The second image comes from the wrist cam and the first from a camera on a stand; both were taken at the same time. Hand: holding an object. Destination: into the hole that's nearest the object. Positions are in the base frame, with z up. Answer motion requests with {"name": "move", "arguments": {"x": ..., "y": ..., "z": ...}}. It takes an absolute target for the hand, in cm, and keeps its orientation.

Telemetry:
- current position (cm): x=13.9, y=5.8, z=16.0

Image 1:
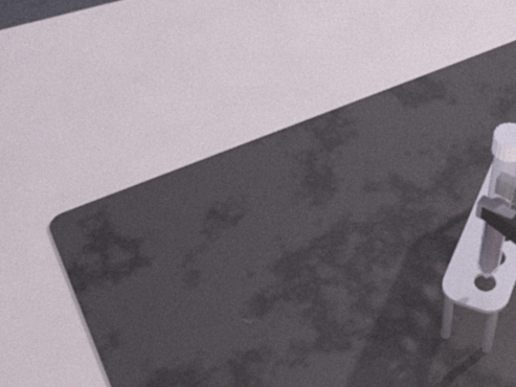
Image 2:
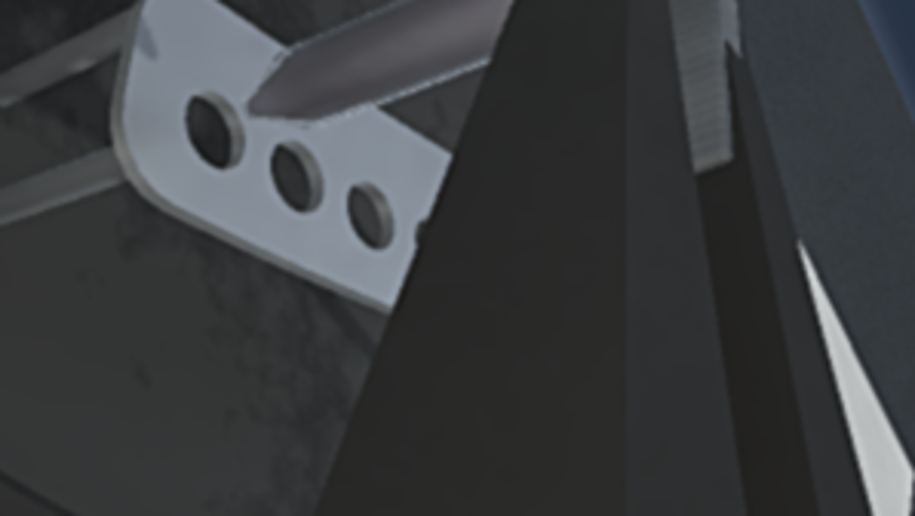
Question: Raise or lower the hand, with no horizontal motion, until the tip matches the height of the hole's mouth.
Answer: {"name": "move", "arguments": {"x": 13.9, "y": 5.8, "z": 15.1}}
